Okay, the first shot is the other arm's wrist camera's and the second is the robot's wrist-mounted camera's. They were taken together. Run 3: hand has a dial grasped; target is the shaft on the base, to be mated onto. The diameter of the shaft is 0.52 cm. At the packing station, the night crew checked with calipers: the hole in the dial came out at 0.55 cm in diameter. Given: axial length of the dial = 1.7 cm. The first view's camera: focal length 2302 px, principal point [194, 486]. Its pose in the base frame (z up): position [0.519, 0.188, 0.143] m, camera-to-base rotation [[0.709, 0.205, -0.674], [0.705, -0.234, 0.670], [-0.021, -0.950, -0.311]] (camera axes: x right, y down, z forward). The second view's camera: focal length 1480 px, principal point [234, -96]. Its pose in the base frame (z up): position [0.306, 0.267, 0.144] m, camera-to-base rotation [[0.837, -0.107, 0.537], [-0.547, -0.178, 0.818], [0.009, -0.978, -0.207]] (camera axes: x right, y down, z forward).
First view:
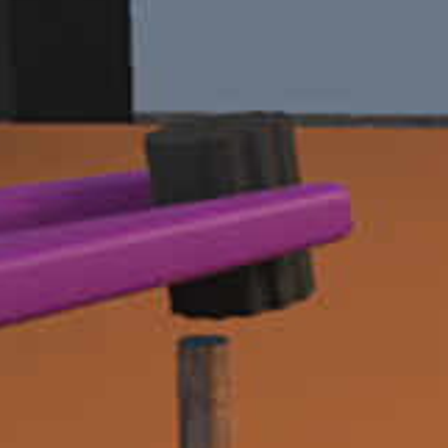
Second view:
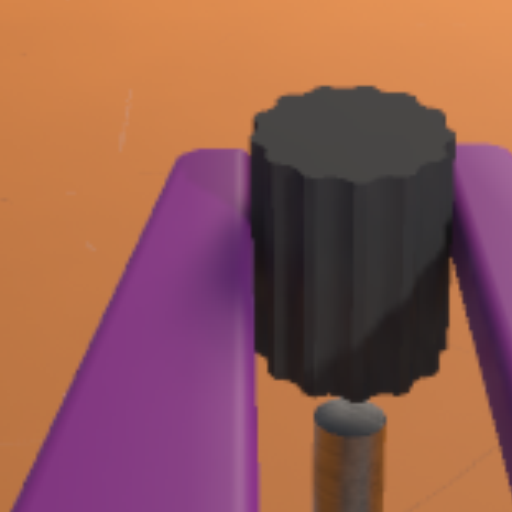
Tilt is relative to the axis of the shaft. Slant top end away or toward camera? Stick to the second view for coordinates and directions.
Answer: away

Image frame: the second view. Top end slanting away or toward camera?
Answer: toward

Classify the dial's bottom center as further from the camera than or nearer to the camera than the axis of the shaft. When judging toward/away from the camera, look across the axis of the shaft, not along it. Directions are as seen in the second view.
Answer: Further

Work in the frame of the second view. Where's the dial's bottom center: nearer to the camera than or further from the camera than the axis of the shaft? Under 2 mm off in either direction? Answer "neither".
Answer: Further

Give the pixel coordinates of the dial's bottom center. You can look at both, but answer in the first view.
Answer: [243, 300]

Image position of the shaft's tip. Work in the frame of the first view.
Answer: [202, 340]

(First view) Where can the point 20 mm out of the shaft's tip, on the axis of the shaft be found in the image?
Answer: [198, 136]

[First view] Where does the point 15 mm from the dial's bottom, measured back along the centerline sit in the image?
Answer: [220, 148]

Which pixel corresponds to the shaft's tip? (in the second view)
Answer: [349, 417]

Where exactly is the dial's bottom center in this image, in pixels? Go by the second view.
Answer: [349, 339]

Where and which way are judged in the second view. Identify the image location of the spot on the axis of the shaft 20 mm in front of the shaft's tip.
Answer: [357, 151]

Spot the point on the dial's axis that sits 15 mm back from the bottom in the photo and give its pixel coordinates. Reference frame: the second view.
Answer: [351, 157]

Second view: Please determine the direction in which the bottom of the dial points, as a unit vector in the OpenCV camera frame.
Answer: [0.01, 0.94, 0.33]

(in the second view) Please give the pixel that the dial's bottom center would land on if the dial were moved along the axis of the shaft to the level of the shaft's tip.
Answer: [347, 387]

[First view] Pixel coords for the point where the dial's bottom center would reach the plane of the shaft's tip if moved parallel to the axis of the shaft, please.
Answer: [243, 338]
